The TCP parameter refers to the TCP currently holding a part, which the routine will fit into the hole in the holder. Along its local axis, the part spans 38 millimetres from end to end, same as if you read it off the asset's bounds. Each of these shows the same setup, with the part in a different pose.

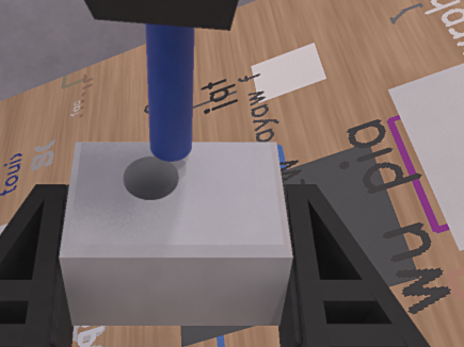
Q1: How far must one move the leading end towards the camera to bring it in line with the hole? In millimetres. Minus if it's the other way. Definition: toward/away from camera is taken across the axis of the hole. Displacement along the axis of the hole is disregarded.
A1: 3
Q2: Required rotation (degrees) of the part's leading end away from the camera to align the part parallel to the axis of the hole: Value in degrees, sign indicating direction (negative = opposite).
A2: 0
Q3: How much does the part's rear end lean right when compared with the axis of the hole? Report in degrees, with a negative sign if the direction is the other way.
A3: 0
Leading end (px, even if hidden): (170, 148)
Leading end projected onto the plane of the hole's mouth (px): (171, 161)
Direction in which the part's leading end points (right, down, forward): [0.00, 0.75, 0.66]
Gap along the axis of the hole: 3 mm

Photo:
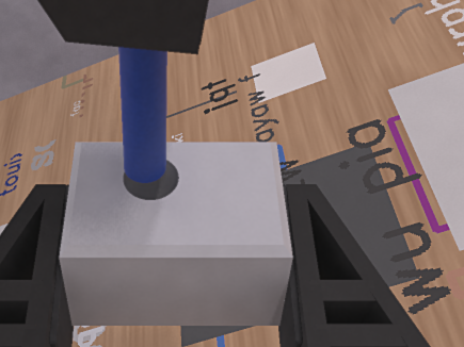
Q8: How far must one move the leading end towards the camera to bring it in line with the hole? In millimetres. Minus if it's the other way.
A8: 1
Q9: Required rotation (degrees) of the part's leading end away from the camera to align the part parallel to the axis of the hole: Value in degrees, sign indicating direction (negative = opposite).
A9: 2
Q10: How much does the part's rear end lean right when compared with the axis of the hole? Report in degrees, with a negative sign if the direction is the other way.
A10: 1
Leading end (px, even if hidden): (145, 169)
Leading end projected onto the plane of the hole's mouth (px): (145, 170)
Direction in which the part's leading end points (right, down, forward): [-0.02, 0.77, 0.64]
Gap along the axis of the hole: 0 mm

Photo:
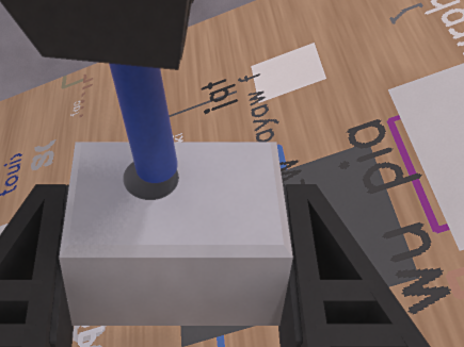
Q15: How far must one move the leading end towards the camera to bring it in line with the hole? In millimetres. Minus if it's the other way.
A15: 1
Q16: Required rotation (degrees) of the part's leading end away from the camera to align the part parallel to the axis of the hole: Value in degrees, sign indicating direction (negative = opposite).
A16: -2
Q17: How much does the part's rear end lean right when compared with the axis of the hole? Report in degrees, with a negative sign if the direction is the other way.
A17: -7
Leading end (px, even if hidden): (157, 168)
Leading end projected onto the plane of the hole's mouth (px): (157, 171)
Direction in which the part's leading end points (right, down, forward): [0.11, 0.71, 0.69]
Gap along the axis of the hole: 1 mm

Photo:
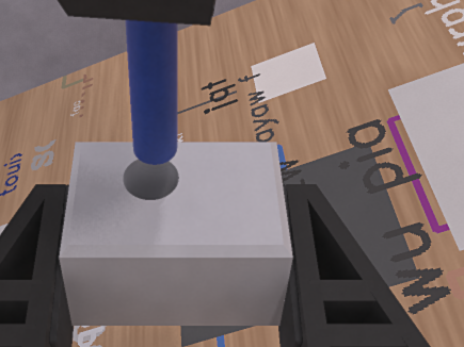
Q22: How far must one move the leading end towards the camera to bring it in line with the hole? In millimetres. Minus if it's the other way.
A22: 0
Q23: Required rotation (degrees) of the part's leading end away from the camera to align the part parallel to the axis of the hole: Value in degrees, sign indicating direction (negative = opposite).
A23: 0
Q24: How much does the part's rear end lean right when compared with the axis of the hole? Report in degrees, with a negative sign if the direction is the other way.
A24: 0
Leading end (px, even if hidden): (155, 150)
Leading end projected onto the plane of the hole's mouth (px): (156, 178)
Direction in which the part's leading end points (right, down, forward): [0.00, 0.75, 0.66]
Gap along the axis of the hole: 6 mm

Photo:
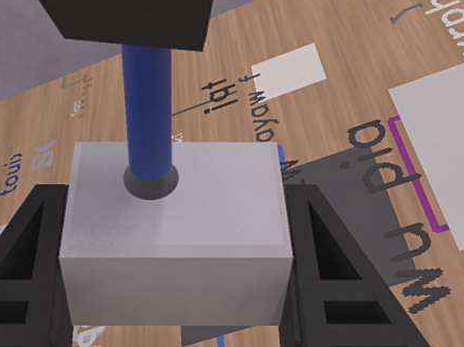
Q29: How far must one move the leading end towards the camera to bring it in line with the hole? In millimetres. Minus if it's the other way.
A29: 0
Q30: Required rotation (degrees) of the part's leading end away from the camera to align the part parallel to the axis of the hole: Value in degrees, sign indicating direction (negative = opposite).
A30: 0
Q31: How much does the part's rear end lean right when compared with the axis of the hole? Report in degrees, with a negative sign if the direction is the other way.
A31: 0
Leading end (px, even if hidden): (150, 165)
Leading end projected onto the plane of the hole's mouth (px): (151, 177)
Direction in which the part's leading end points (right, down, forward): [0.00, 0.75, 0.66]
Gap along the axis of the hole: 3 mm

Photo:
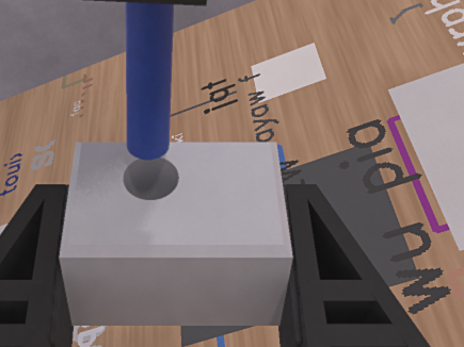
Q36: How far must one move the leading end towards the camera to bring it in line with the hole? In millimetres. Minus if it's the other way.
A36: 2
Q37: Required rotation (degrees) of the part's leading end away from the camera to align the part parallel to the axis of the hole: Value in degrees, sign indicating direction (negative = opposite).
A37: 8
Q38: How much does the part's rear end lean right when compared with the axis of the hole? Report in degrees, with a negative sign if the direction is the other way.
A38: 2
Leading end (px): (147, 148)
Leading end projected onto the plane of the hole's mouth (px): (148, 164)
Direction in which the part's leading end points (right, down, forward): [-0.03, 0.83, 0.56]
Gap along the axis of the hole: 3 mm

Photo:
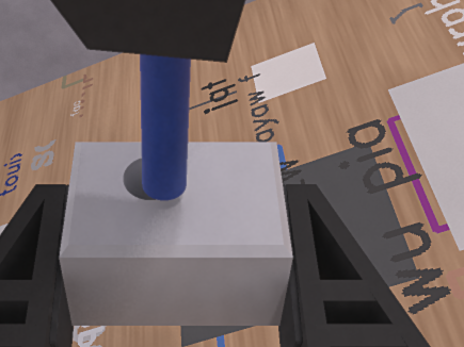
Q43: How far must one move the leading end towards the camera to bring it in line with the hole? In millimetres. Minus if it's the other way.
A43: -4
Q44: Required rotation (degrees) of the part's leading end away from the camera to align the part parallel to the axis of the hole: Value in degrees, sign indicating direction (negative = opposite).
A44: 5
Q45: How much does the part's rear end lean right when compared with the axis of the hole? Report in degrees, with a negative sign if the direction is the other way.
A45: 1
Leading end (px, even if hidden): (164, 187)
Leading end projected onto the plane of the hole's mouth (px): (164, 198)
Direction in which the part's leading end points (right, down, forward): [-0.02, 0.80, 0.60]
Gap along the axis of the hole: 3 mm

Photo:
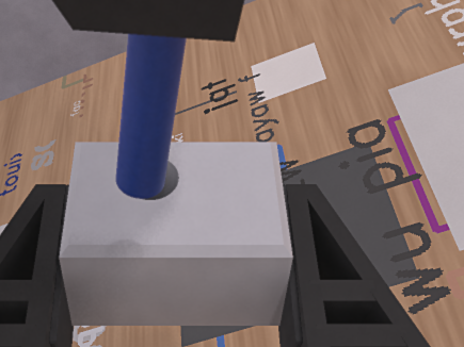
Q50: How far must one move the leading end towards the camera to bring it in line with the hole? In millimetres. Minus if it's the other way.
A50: -9
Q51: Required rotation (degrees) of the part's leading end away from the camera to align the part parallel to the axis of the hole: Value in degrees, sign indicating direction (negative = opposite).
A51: 3
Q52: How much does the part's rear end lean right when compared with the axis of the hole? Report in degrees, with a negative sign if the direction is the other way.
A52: 7
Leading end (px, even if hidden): (139, 183)
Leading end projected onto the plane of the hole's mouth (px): (142, 233)
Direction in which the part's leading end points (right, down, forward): [-0.11, 0.78, 0.62]
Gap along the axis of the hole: 10 mm
